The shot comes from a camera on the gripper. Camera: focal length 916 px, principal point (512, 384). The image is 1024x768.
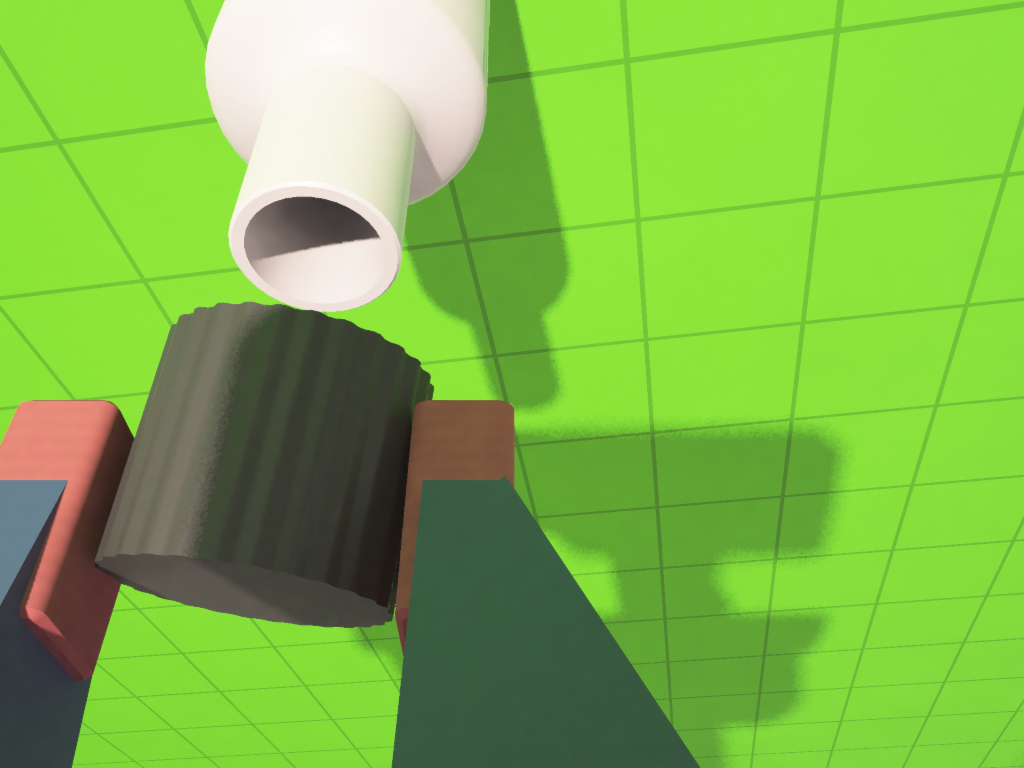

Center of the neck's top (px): (315, 253)
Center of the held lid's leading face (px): (304, 369)
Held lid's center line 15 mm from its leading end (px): (261, 540)
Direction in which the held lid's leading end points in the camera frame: [0.13, -0.90, 0.42]
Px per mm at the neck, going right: 11.1
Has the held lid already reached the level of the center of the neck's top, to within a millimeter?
No
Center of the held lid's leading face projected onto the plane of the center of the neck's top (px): (324, 270)
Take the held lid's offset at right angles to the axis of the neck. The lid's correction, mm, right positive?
-1 mm
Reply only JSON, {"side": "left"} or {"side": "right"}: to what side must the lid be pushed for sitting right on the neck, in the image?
{"side": "left"}
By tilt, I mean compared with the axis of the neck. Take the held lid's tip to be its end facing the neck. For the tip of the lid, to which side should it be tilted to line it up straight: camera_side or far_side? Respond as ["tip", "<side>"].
["tip", "far_side"]
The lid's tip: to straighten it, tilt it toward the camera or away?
Away, by 17.1°.
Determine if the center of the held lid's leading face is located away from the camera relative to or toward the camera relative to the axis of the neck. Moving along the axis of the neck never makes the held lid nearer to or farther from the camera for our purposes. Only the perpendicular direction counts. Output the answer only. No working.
Away
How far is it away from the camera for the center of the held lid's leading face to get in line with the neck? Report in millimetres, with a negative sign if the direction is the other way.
-2
